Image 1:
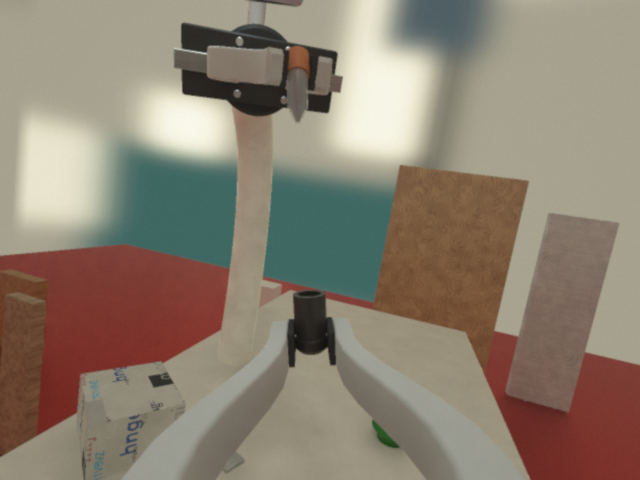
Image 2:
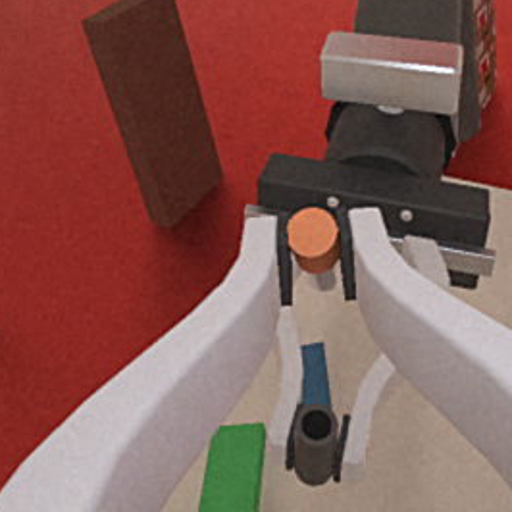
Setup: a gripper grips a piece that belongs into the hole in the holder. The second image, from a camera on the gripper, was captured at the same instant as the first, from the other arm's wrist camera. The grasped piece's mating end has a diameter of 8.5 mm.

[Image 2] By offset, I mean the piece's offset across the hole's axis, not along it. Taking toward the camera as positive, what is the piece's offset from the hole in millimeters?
6 mm
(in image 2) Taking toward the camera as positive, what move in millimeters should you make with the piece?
-6 mm
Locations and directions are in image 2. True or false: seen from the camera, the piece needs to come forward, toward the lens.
False
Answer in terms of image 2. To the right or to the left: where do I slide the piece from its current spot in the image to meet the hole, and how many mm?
To the left, 1 mm
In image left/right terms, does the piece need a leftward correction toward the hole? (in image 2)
Yes
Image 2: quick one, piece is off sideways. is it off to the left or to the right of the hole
to the right
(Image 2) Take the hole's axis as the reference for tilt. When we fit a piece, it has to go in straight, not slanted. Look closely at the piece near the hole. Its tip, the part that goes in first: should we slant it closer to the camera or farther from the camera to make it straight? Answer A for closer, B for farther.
A
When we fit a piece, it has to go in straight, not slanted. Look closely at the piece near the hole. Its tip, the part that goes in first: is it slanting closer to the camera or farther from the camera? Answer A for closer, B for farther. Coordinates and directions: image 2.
B
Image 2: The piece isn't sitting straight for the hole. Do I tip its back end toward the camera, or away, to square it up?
Away
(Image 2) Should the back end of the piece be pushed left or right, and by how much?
Right, 6°
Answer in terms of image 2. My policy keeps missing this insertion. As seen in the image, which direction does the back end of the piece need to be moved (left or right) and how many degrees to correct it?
Right, 6 degrees
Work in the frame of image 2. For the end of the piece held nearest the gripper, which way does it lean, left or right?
left
